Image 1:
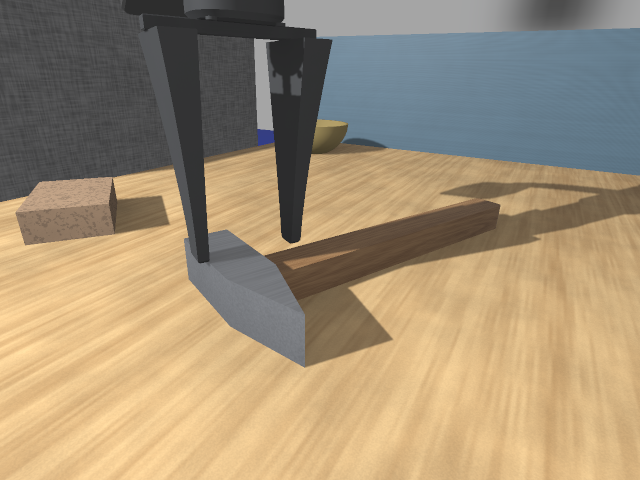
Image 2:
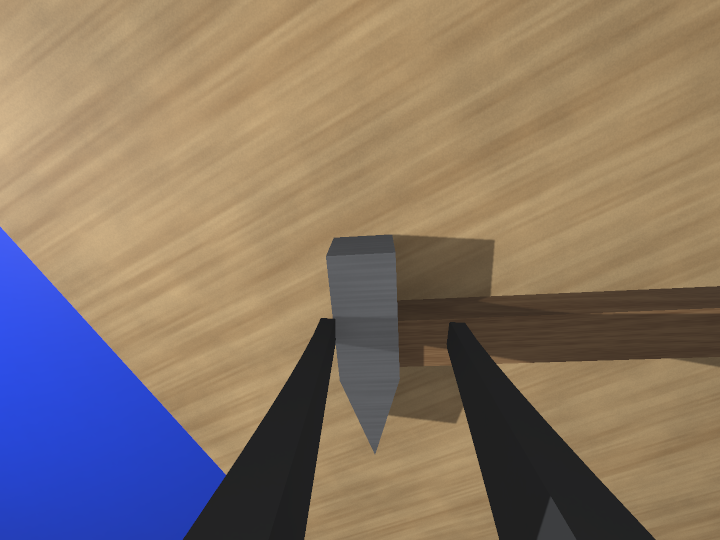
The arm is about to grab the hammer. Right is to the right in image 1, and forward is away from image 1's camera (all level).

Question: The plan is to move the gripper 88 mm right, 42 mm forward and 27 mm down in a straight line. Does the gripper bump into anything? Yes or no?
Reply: Yes
